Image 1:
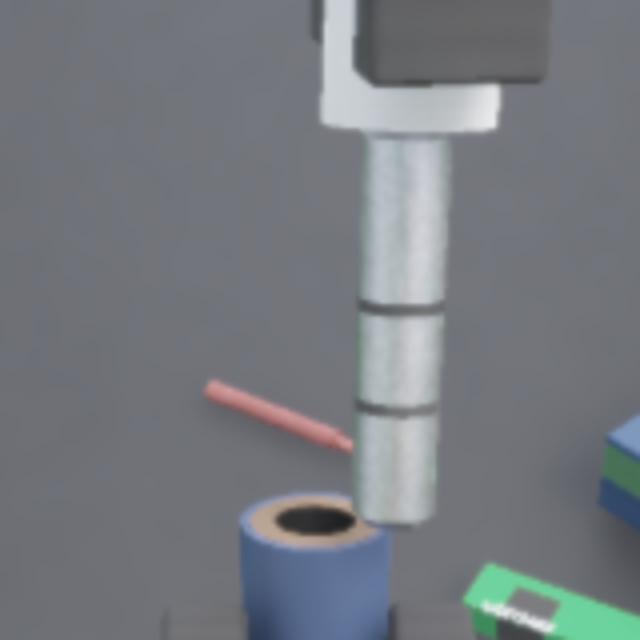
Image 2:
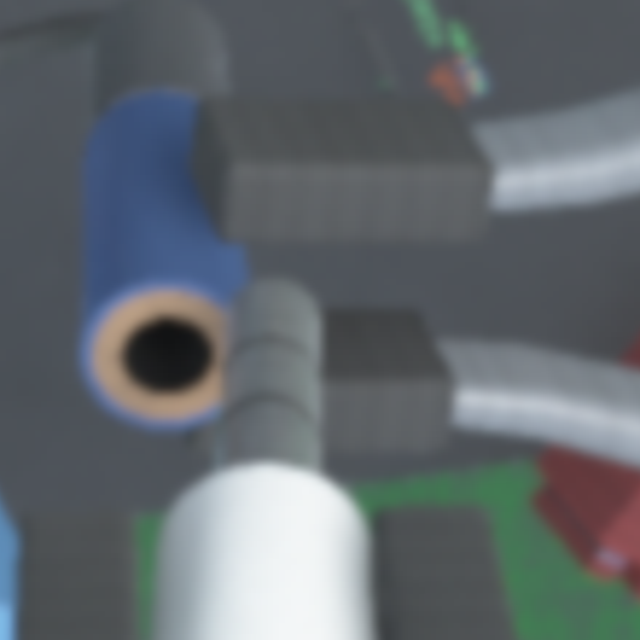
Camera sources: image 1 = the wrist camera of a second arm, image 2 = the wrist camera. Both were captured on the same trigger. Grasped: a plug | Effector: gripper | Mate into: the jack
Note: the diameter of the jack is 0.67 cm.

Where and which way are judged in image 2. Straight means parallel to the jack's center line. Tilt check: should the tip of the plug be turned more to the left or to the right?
left

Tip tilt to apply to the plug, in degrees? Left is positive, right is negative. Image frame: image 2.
+4°

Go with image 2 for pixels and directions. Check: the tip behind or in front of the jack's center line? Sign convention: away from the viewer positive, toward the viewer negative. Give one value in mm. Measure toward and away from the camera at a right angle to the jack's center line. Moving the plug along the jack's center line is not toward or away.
-4.4

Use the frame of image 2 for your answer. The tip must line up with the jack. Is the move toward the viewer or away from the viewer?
away

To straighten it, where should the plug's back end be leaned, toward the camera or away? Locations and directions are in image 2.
It should be leaned away from the camera.

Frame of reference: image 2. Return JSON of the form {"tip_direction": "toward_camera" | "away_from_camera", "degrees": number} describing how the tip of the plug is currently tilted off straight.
{"tip_direction": "away_from_camera", "degrees": 2}

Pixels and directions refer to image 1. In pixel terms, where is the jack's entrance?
[315, 520]

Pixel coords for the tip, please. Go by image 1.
[391, 521]

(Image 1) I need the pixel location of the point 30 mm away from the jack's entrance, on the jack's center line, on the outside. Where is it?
[317, 148]

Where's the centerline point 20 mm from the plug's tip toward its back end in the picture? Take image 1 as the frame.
[402, 262]

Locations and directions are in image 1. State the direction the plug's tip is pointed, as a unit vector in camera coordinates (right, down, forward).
[-0.01, 0.95, 0.31]

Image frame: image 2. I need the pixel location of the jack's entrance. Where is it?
[167, 355]

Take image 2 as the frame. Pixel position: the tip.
[272, 313]

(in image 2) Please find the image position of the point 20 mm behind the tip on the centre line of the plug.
[267, 466]

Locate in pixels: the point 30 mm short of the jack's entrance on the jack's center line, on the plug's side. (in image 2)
[177, 613]

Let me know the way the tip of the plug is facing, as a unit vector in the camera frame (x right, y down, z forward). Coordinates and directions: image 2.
[0.07, -0.46, 0.88]

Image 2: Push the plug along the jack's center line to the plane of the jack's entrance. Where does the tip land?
[270, 294]

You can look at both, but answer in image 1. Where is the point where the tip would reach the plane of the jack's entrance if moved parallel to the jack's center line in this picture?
[390, 552]
